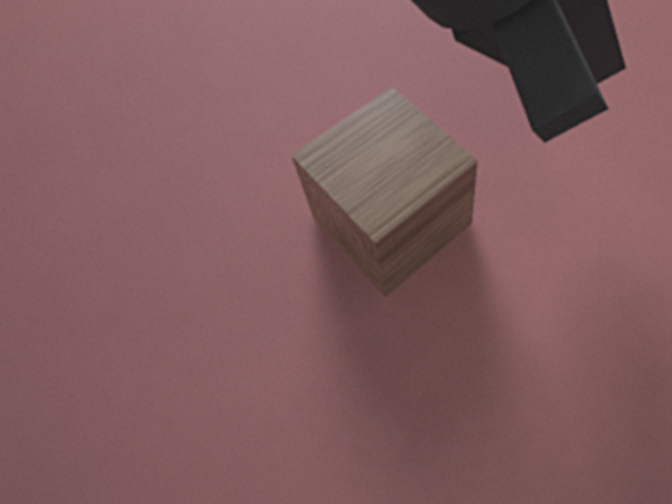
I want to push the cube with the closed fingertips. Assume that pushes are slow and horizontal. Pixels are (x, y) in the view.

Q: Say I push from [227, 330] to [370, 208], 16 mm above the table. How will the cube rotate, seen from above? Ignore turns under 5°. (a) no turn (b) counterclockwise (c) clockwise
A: a
